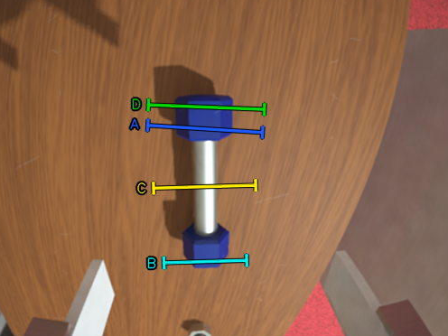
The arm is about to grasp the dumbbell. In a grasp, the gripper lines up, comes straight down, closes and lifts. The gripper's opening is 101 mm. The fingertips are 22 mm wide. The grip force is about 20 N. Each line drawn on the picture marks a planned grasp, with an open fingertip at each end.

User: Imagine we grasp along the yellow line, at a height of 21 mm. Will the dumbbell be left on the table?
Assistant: No.
